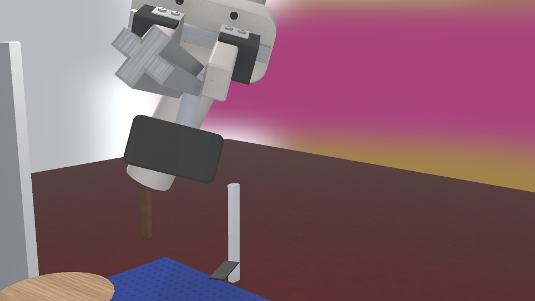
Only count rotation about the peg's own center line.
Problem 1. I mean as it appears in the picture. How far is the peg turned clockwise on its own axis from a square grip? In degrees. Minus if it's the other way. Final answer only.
25
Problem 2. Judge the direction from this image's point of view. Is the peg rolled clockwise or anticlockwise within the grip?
clockwise
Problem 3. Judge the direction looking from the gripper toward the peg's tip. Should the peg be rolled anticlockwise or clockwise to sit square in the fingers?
clockwise
